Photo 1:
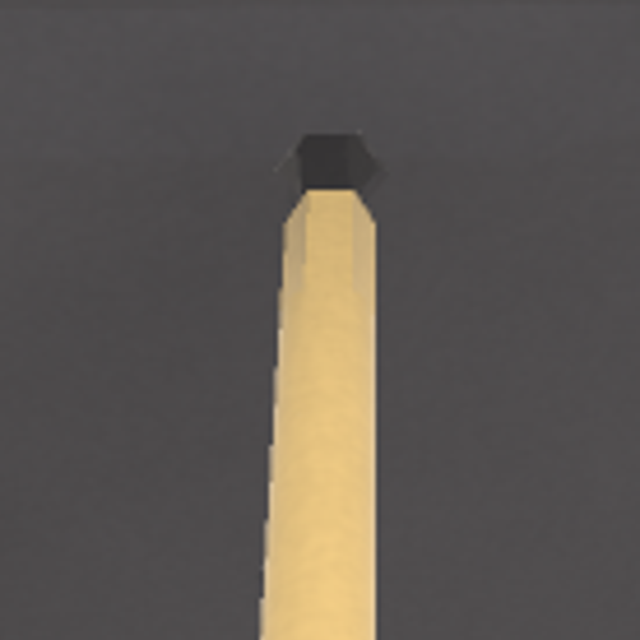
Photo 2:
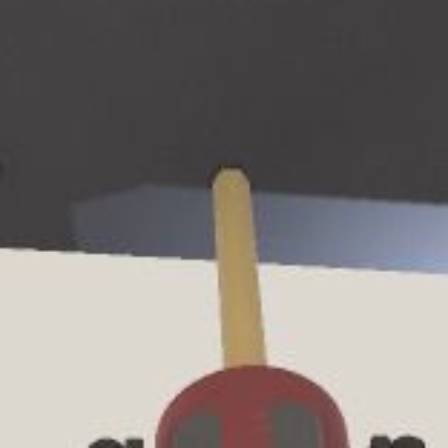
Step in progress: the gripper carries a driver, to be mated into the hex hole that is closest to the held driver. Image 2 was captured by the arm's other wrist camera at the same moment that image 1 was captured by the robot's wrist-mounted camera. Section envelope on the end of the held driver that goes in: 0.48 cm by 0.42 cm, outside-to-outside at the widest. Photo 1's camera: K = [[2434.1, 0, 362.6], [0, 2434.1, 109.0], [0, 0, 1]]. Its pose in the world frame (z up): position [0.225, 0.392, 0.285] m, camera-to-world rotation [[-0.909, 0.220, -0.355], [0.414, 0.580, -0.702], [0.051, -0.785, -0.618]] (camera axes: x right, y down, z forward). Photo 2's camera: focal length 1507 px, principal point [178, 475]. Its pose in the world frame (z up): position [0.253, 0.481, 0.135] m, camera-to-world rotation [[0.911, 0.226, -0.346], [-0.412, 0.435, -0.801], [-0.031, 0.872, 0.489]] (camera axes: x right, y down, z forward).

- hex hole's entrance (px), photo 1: [329, 174]
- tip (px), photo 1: [330, 220]
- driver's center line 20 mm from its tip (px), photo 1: [324, 441]
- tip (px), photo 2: [230, 182]
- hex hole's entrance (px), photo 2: [230, 182]
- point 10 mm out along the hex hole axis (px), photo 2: [226, 206]
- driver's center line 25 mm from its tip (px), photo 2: [238, 281]
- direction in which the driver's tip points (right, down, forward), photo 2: [-0.01, -0.63, 0.78]
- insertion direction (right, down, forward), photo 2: [0.08, -0.49, 0.87]
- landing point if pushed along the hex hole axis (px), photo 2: [232, 175]
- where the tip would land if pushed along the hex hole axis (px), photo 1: [326, 187]

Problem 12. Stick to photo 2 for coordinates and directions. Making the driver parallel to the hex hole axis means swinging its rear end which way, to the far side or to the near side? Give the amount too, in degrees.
8.8 deg to the near side

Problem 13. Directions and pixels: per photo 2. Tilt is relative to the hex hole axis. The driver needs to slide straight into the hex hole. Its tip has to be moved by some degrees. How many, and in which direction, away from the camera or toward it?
8.8 degrees, away from the camera.

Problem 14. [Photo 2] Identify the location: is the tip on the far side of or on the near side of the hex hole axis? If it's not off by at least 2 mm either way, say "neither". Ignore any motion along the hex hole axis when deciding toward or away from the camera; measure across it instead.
neither

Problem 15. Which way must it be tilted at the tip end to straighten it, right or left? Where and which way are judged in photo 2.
right

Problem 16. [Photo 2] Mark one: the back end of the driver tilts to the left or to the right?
right
